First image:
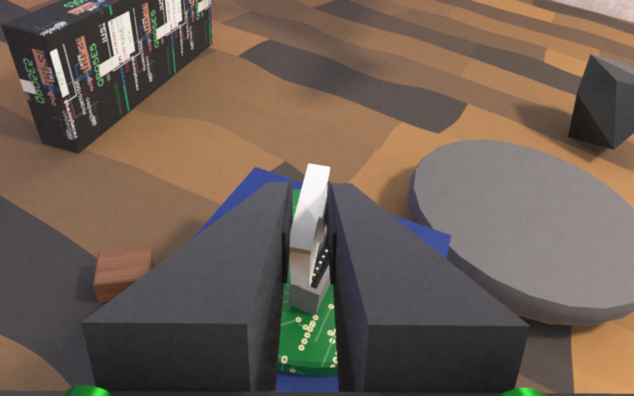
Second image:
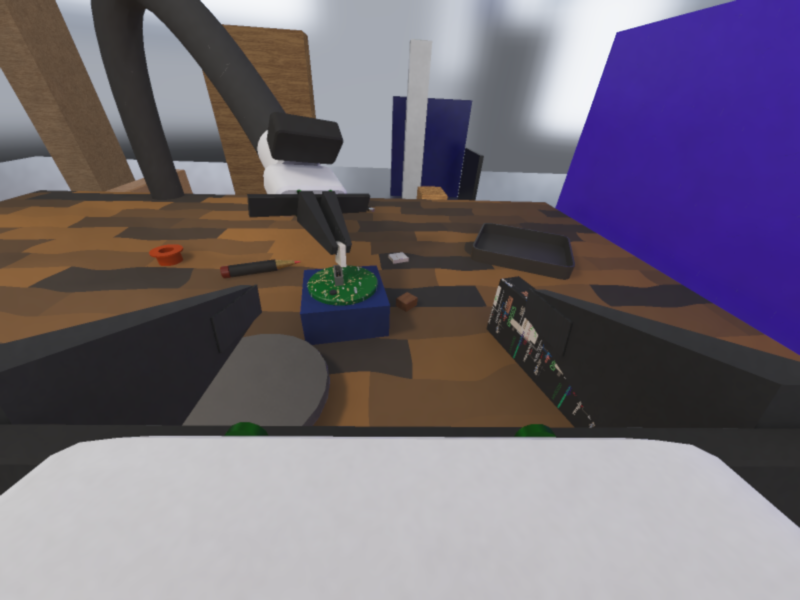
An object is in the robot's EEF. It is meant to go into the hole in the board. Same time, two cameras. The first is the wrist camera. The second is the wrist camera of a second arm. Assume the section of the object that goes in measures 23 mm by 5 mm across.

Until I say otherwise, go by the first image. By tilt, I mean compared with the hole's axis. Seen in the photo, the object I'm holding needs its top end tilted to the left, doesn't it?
No
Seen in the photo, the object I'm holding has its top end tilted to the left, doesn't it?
Yes
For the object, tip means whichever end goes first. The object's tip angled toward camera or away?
away
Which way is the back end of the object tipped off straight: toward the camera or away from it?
The back end is tipped toward the camera.
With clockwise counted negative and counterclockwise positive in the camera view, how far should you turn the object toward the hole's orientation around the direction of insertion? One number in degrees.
-12°
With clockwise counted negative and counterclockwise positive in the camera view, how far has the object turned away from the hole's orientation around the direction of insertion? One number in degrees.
+12°
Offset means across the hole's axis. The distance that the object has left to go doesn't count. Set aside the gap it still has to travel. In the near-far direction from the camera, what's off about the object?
It's too near the camera.
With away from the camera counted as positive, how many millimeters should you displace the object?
2.7 mm
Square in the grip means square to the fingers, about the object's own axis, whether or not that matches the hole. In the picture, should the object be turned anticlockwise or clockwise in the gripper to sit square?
anticlockwise
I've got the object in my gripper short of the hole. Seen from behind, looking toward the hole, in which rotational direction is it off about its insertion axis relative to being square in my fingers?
Clockwise
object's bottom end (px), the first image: (309, 248)
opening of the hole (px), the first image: (322, 255)
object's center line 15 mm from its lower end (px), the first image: (309, 217)
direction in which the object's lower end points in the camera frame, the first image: [-0.02, 0.59, 0.81]
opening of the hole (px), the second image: (338, 270)
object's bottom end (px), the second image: (340, 264)
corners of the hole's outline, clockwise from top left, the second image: (334, 265), (340, 265), (341, 276), (335, 276)
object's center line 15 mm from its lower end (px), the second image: (339, 249)
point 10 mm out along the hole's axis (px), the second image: (337, 261)
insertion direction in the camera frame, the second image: [-0.05, 0.82, 0.57]
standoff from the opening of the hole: 0.51 cm
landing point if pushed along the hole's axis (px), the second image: (341, 268)
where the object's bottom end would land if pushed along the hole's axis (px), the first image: (306, 260)
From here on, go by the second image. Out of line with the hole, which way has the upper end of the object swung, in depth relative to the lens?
Away from the lens
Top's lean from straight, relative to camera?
14° away from the camera.
